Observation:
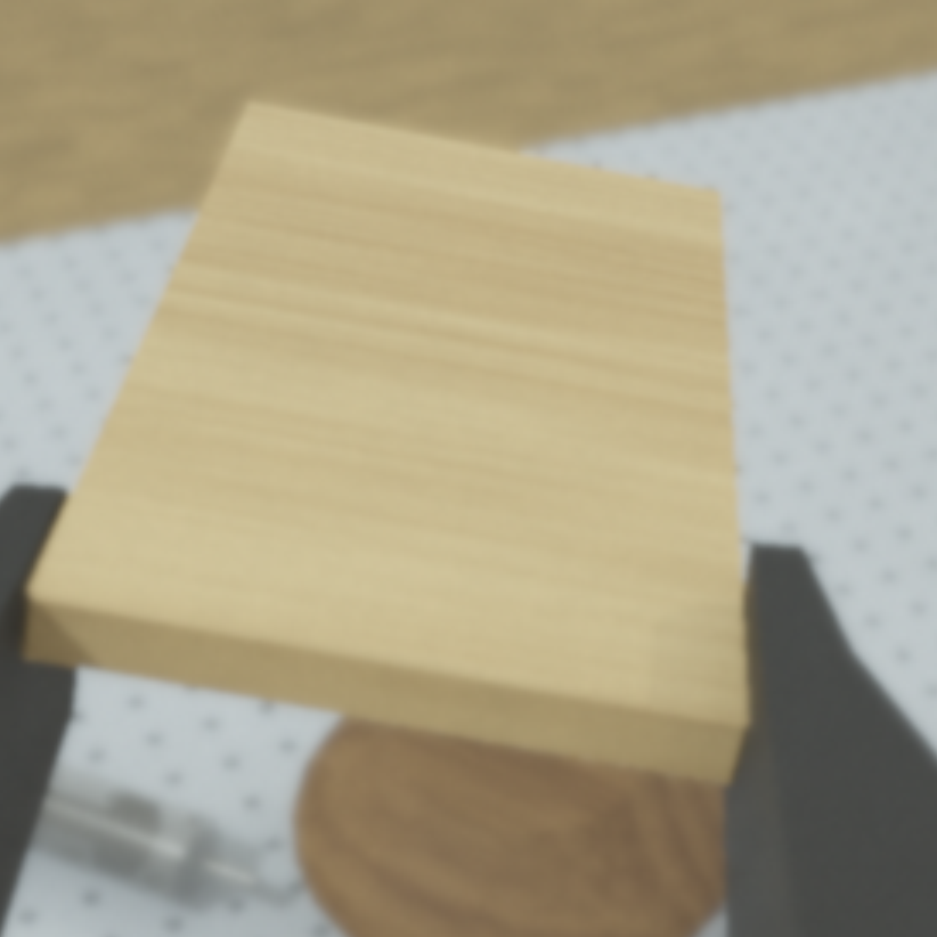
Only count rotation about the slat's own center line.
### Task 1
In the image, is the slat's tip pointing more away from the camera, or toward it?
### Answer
Away

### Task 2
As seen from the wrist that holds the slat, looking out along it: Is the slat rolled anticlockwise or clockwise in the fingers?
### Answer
Clockwise
